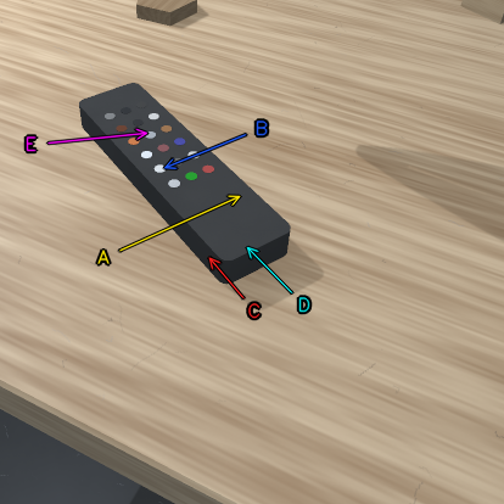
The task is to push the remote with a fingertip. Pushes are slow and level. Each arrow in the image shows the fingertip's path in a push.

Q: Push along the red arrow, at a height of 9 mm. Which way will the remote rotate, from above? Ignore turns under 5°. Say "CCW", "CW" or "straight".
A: straight
